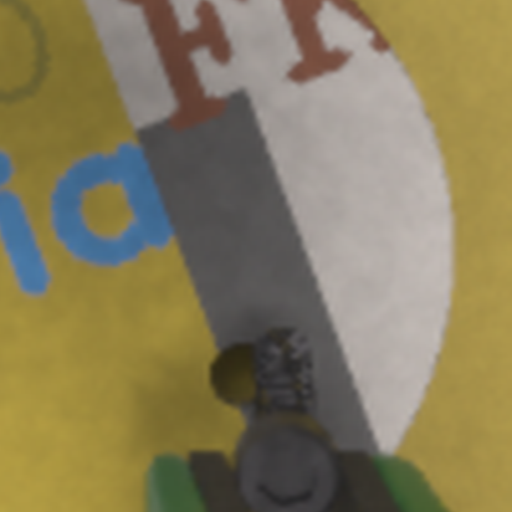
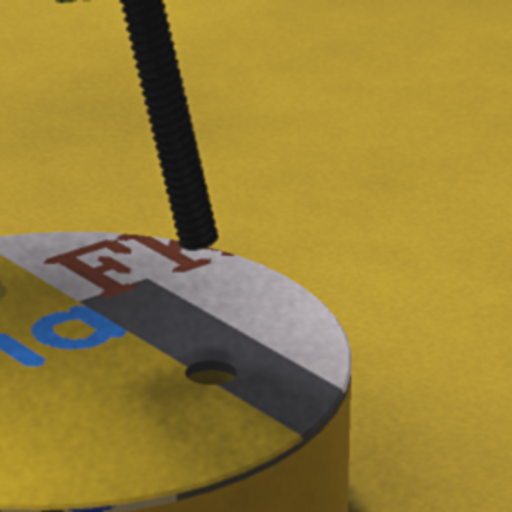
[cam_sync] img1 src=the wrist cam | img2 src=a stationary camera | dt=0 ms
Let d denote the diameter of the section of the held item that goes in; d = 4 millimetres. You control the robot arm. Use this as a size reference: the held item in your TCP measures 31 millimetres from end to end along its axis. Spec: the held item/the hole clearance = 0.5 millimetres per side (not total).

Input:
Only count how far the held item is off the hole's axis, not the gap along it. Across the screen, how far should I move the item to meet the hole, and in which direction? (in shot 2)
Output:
1 mm to the right
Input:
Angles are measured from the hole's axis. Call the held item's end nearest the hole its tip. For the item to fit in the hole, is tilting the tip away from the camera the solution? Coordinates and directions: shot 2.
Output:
No
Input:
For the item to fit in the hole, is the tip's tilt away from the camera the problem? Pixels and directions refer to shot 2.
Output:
Yes
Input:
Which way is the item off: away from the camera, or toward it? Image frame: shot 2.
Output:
away
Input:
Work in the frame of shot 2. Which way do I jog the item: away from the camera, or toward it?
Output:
toward
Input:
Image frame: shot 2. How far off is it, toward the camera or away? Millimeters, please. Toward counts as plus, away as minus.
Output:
-5 mm
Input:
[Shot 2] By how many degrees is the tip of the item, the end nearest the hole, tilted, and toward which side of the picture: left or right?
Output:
11° to the right
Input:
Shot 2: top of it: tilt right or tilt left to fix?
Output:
right
